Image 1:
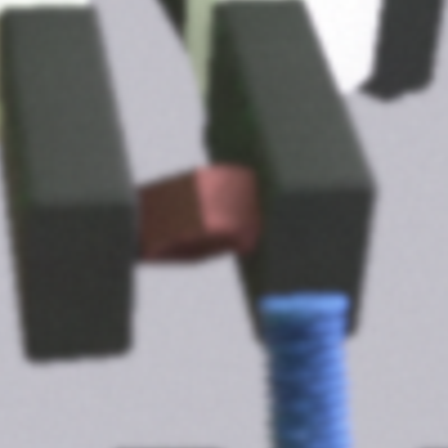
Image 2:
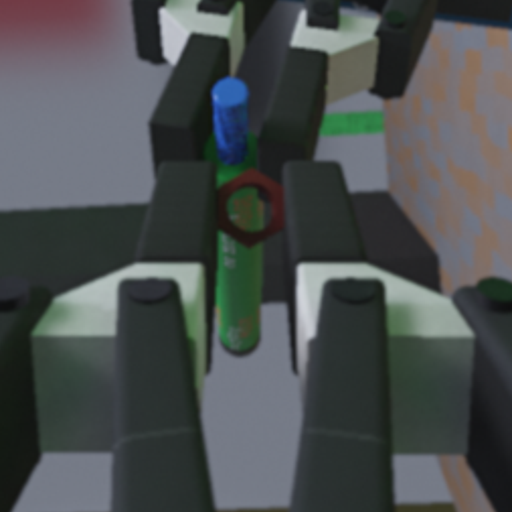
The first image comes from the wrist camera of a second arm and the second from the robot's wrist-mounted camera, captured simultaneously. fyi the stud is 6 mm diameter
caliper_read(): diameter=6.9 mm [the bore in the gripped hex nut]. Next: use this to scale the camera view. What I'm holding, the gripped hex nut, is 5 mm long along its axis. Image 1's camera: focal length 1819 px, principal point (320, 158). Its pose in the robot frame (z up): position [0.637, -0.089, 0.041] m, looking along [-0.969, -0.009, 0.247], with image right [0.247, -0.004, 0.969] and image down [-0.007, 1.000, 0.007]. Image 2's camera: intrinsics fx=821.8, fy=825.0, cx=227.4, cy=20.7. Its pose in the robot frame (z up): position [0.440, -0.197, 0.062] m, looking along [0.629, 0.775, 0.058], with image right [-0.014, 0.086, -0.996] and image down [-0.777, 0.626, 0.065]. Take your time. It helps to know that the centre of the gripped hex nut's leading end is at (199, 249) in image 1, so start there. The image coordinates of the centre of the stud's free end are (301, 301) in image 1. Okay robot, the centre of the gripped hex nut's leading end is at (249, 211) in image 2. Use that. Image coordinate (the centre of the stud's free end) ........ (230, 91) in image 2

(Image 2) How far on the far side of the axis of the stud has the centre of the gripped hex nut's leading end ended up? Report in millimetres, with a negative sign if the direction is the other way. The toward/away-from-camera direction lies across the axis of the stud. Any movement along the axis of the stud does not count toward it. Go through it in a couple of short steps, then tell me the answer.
Image 2: leading end at (249, 211), stud at (230, 91)
Image 1: leading end at (199, 249), stud at (301, 301)
Let g be the gap along the axis, d the offset away from image 2's camera, and s the offset to the right in image 2
s ≈ 2.5 mm
In image 2 it looks -17.9 mm out along the axis: 0.56 g + 0.83 d - 0.01 s = -17.9
In image 1 it looks 4.5 mm out along the axis: 1.0 g - 0.08 d - 0.02 s = 4.5
Solving: g = 2.7 mm, d = -23.3 mm
Final answer: -23.3
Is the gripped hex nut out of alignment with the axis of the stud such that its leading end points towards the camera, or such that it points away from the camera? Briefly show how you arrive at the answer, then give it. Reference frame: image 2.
Leading end at (249, 211)
10 mm back along its center line: (254, 201)
If it were straight, that would be at (248, 179)
The difference has a component of 20.8 px towards the camera
At about 6.53 px/mm, that's 20.8 / 6.53 = 3.2 mm
Its back end leans asin(3.2 / 10) = 19° that way, so its leading end points away from the camera
Final answer: away
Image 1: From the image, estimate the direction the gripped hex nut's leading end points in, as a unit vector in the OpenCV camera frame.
[0.19, 0.94, -0.29]
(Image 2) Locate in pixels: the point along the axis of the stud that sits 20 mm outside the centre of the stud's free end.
(227, 17)
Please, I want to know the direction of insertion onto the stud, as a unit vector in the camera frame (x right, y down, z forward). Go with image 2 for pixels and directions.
[0.02, 0.63, 0.78]
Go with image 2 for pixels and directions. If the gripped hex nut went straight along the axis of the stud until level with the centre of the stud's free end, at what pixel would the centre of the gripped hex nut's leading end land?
(249, 219)
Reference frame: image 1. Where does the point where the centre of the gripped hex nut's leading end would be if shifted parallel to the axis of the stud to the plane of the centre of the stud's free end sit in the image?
(200, 283)
